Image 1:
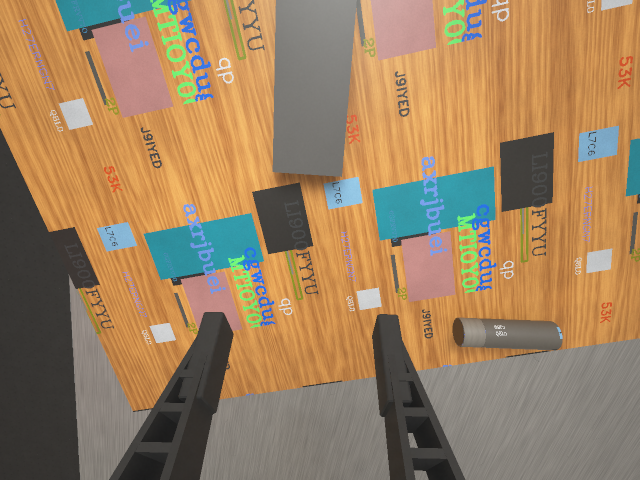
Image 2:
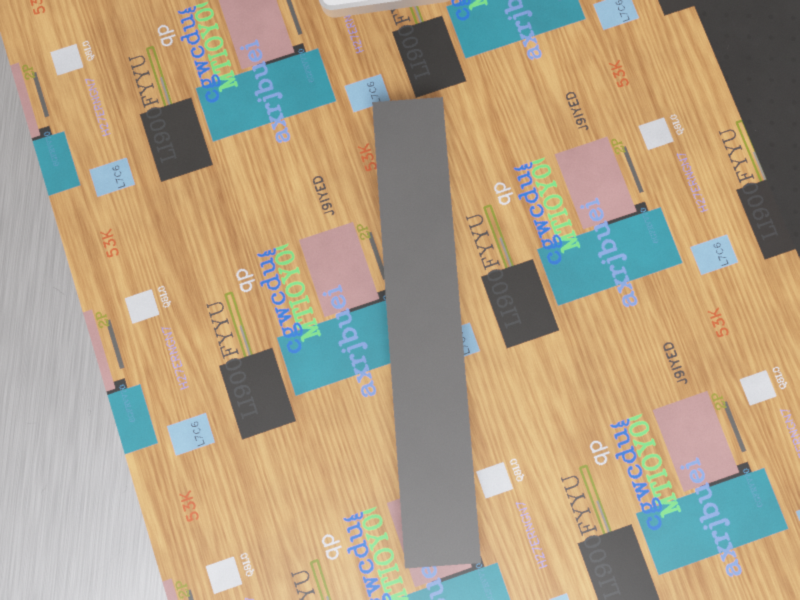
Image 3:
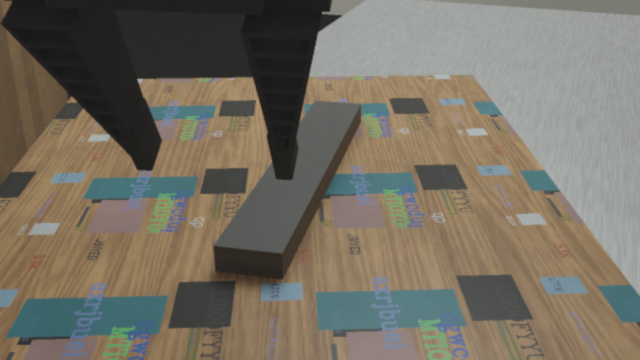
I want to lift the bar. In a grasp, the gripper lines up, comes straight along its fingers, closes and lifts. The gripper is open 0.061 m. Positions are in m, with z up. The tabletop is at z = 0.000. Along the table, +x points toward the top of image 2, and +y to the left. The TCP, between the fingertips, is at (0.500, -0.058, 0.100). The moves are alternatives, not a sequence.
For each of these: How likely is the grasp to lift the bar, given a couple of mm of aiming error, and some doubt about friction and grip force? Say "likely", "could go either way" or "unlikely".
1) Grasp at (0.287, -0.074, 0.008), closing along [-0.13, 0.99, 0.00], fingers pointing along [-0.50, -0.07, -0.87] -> likely
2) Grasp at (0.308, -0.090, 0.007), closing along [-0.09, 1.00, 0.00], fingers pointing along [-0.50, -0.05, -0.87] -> unlikely
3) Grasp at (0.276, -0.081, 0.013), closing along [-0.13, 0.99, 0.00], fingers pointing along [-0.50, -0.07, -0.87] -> likely
